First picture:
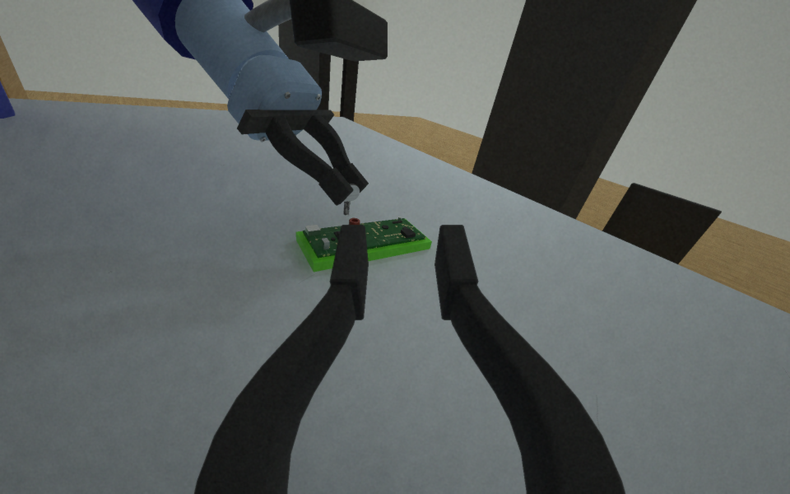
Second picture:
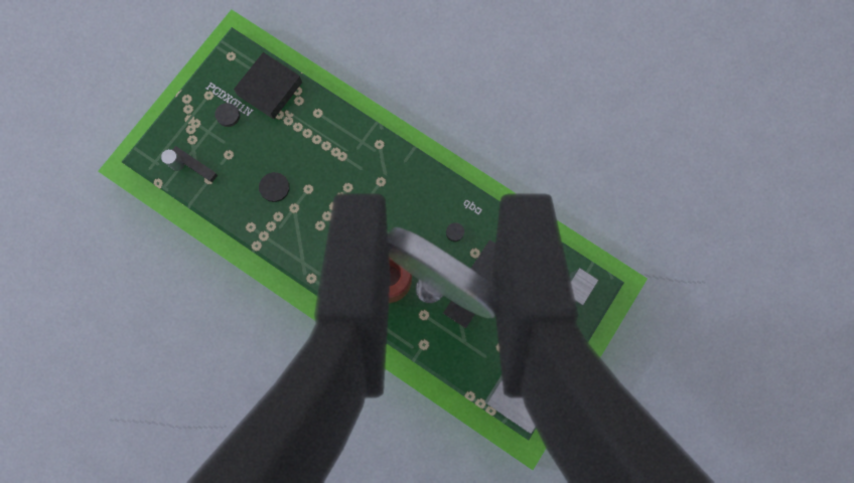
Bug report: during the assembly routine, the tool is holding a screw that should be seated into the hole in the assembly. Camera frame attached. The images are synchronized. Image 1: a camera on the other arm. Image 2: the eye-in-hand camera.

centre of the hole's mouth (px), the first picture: [354, 220]
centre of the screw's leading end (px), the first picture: [346, 214]
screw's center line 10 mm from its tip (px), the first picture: [347, 203]
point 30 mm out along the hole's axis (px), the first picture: [358, 187]
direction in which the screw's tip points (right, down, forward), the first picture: [-0.15, 0.81, 0.56]
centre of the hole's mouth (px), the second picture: [386, 272]
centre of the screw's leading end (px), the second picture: [429, 289]
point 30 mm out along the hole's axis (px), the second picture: [380, 243]
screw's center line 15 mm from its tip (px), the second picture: [438, 278]
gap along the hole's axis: 7 mm
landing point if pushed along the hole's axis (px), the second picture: [428, 294]
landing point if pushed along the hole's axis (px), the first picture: [345, 221]
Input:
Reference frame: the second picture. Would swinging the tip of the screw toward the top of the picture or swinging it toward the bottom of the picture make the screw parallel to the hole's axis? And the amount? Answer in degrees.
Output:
0°
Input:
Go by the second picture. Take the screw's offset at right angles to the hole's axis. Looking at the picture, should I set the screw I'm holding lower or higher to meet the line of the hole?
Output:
higher
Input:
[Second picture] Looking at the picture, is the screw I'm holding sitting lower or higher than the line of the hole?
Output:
lower
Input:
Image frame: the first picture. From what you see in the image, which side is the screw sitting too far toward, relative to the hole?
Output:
The left
